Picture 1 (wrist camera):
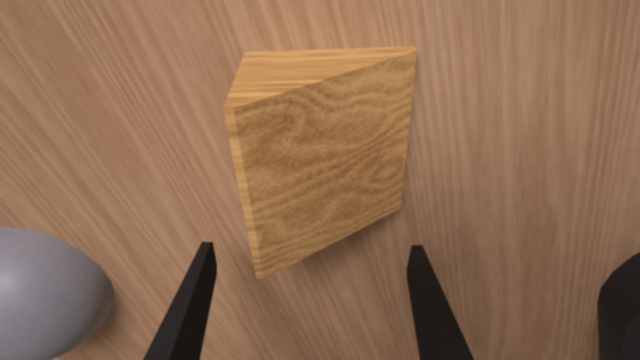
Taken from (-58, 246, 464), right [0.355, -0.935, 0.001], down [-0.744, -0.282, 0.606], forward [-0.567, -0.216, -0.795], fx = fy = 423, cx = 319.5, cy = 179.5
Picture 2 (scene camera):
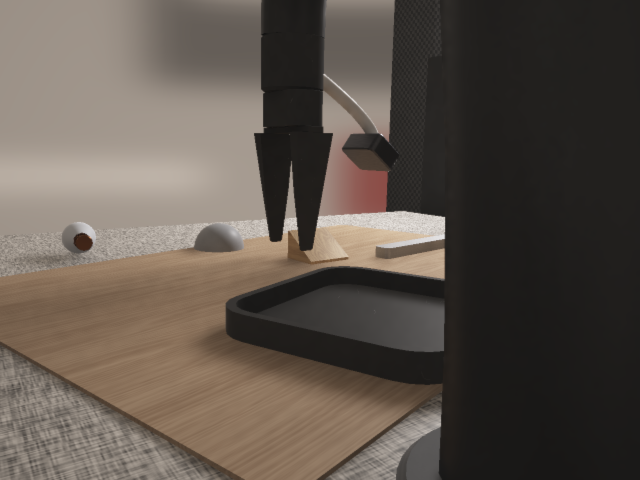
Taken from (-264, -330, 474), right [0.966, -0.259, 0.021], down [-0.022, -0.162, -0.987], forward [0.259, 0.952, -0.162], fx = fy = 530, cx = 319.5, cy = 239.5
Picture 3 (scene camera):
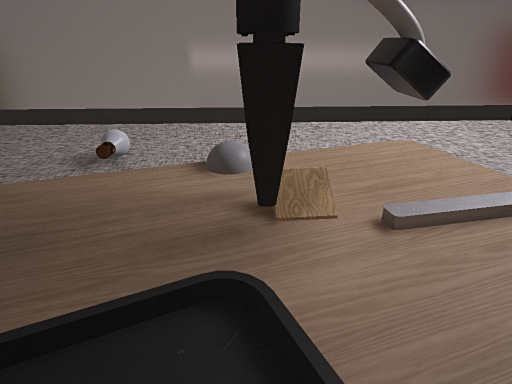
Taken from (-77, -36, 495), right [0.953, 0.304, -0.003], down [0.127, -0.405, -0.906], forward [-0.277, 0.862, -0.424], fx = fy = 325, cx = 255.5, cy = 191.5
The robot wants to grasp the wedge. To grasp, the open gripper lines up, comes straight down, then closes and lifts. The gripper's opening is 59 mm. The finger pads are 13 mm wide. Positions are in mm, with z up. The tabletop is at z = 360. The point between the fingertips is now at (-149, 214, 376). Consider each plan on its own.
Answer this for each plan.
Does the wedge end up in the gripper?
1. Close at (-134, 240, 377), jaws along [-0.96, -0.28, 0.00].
No
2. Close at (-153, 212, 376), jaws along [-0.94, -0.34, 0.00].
No
